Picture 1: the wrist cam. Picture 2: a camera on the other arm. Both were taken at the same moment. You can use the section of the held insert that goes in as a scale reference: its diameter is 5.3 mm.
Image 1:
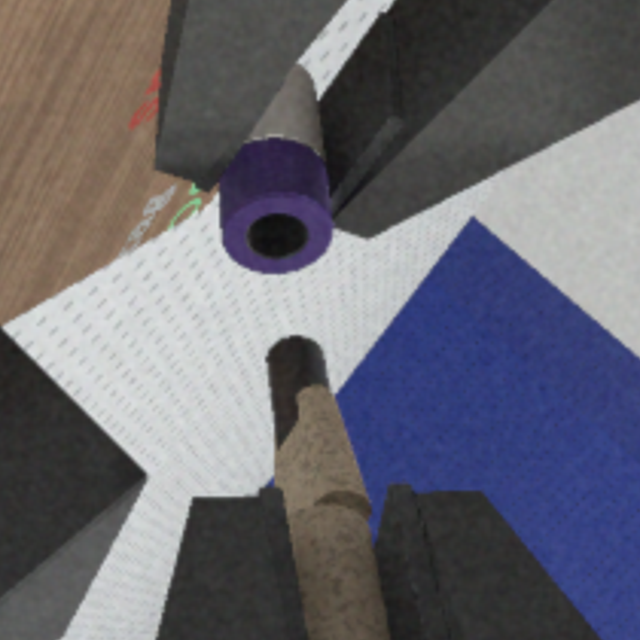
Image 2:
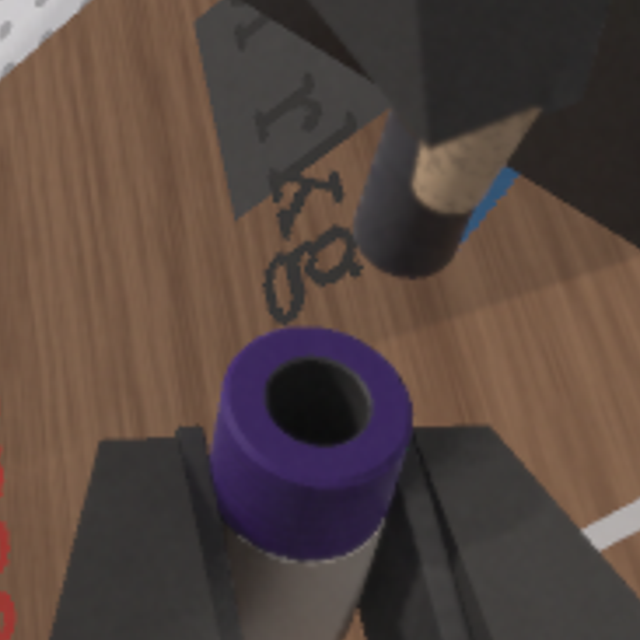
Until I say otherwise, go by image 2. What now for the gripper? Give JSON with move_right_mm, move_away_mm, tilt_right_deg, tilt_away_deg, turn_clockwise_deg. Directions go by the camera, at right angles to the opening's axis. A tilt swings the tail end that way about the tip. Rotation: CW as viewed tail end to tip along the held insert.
{"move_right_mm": -2.3, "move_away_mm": 2.6, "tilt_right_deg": -3, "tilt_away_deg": 5, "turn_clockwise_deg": 0}
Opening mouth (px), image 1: (277, 236)
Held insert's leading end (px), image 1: (294, 356)
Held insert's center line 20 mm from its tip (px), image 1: (319, 521)
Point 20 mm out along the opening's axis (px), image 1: (289, 383)
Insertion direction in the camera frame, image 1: [0.03, -0.65, 0.76]
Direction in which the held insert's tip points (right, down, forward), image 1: [0.01, -0.57, 0.82]
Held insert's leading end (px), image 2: (403, 236)
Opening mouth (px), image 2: (317, 400)
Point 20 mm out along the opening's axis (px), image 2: (369, 185)
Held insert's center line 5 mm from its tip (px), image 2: (424, 181)
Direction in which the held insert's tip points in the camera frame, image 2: [-0.02, 0.62, 0.78]
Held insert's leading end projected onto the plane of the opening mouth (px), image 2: (346, 447)
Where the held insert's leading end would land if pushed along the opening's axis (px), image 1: (281, 211)

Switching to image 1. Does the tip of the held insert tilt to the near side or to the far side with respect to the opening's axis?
Far side

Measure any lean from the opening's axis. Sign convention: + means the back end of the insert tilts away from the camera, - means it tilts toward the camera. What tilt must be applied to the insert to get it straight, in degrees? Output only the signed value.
+6
